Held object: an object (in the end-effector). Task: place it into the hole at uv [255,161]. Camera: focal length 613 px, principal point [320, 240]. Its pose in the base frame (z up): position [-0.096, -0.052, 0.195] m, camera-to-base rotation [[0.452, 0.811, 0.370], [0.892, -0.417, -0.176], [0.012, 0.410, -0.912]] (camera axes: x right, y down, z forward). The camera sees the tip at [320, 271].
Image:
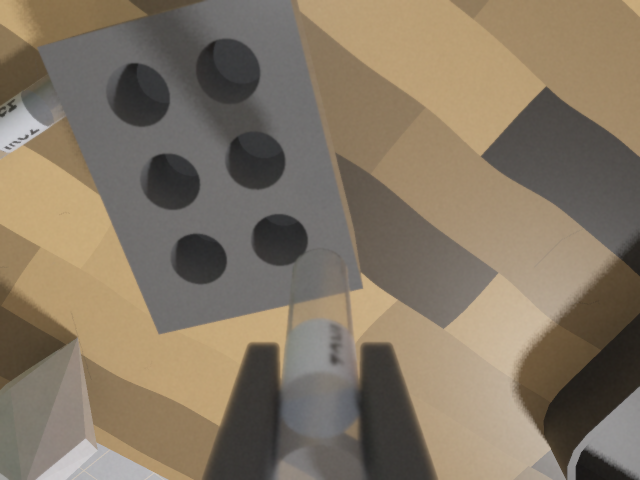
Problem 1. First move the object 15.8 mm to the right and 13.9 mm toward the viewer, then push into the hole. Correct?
No. That move goes the wrong way. Move the object 15.8 mm to the left and 13.9 mm toward the viewer. Then guide it straight in.

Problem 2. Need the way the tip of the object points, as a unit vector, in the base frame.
[0.02, 0.00, -1.00]

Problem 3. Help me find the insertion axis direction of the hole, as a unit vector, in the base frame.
[0.00, 0.00, -1.00]

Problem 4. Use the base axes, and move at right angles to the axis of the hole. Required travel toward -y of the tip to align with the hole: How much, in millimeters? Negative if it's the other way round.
5.4

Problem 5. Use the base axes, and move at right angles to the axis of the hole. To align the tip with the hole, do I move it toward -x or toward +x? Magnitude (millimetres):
-x, 20.4 mm
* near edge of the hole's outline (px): [257, 131]
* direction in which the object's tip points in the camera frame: [0.00, -0.39, 0.92]
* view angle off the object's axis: 25.9 deg
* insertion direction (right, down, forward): [-0.01, -0.41, 0.91]
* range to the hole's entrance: 13.8 cm
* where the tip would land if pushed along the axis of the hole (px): [318, 226]
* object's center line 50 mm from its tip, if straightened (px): [324, 456]
